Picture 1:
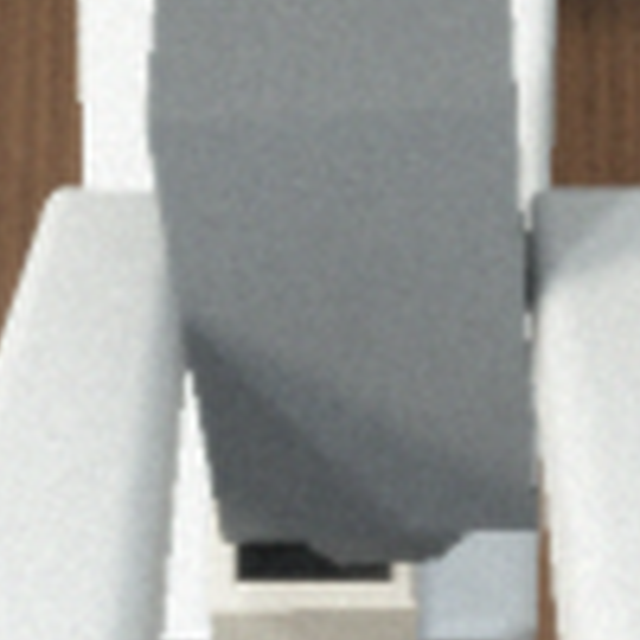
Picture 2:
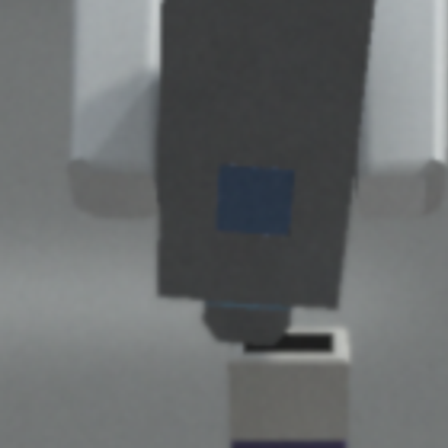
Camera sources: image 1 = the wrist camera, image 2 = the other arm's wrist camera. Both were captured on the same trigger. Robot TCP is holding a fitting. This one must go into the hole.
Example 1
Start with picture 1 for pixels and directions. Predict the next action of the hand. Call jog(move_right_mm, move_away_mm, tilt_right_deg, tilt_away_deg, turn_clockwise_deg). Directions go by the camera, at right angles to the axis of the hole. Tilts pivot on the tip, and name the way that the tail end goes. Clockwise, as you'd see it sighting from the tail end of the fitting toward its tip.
jog(-4.0, 0.4, 4, -14, 0)
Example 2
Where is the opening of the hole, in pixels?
[313, 538]
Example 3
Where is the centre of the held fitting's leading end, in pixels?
[389, 540]
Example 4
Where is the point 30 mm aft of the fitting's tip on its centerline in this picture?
[341, 122]
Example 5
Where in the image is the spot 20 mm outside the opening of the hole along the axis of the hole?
[306, 359]
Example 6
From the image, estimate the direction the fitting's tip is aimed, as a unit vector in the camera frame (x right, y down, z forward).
[0.07, 0.65, 0.75]
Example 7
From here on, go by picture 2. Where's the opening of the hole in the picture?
[288, 342]
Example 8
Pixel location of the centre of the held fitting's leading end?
[245, 334]
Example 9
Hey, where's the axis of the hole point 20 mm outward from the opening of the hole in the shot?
[288, 121]
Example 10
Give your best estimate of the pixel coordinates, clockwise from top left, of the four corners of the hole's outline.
[244, 332], [333, 332], [335, 353], [242, 353]
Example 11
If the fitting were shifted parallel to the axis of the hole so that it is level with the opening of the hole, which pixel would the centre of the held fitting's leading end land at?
[245, 341]
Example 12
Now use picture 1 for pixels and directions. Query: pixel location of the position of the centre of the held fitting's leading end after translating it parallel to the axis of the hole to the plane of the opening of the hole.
[388, 545]
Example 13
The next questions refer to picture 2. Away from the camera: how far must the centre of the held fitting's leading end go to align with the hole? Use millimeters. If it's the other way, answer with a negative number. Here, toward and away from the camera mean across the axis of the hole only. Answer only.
0
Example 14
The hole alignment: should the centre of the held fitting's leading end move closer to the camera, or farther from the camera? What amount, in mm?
0 mm
